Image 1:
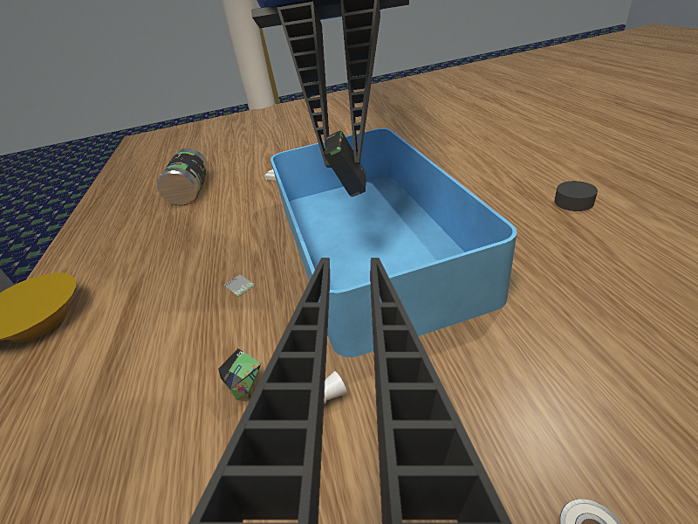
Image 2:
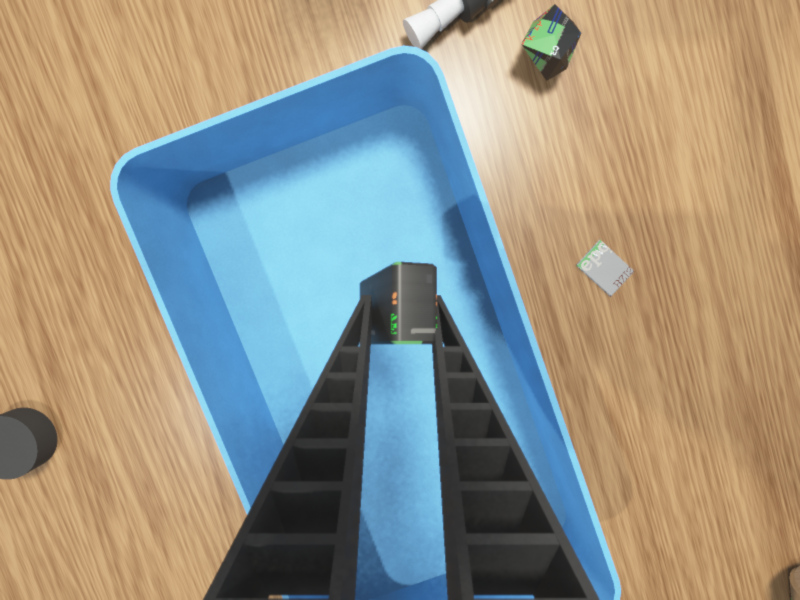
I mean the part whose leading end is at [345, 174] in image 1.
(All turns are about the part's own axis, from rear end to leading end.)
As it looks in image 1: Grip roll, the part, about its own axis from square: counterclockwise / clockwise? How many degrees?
19 deg counterclockwise

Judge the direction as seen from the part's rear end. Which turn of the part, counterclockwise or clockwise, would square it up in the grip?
counterclockwise

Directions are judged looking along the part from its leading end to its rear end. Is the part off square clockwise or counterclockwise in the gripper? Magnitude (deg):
19 deg counterclockwise
